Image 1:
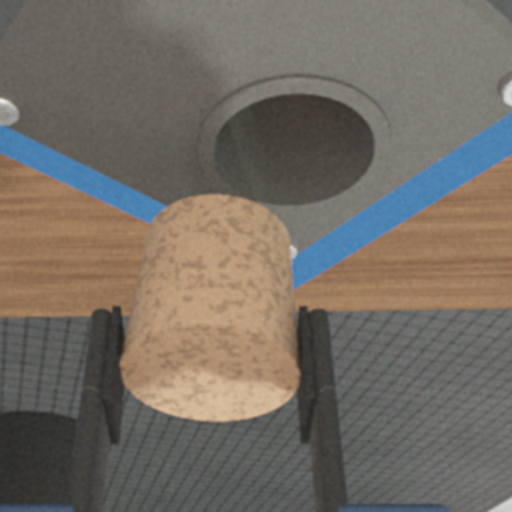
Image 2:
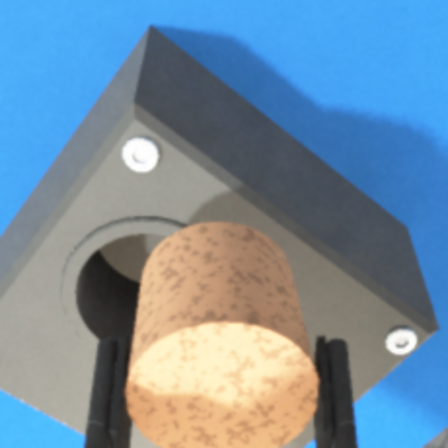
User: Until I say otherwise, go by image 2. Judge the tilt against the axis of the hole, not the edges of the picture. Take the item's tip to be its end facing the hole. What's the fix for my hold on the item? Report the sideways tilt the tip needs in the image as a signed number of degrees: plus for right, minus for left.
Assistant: 2.7°
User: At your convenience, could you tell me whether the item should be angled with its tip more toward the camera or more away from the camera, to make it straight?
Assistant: Away
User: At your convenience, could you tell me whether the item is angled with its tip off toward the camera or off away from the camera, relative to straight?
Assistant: Toward
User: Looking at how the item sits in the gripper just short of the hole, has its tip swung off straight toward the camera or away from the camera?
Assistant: Its tip has swung 4.8° toward the camera.
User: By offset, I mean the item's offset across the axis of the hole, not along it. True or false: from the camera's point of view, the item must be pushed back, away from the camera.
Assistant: True
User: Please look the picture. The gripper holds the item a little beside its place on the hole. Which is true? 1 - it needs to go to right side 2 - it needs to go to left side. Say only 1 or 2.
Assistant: 2
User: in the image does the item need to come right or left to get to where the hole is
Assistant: left
